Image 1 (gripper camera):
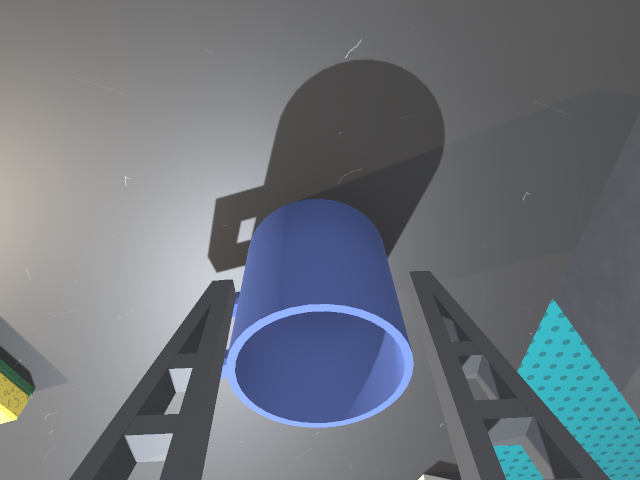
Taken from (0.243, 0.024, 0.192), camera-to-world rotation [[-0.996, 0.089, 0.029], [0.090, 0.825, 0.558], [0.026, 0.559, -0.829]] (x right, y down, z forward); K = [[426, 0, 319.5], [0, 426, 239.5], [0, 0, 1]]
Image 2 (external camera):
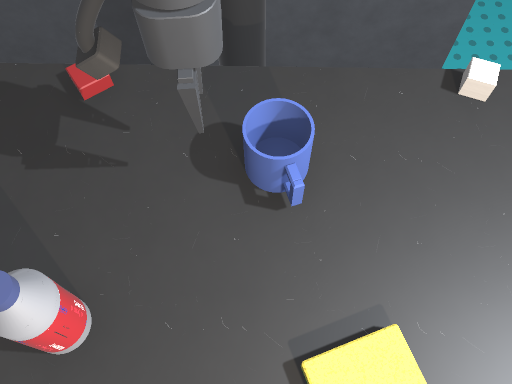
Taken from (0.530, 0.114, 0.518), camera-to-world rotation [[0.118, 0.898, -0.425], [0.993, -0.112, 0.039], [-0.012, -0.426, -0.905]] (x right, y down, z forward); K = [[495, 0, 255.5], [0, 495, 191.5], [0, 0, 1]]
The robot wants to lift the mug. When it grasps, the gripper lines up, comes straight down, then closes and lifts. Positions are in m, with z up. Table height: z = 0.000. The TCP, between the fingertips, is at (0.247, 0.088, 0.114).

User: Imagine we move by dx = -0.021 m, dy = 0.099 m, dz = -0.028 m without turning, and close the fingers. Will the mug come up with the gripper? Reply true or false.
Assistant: false

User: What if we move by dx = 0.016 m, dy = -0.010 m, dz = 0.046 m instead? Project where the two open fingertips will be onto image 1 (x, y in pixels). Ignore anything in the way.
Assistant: (51, 462) and (356, 448)

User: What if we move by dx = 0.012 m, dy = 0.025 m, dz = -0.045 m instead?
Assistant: (232, 261) and (347, 256)
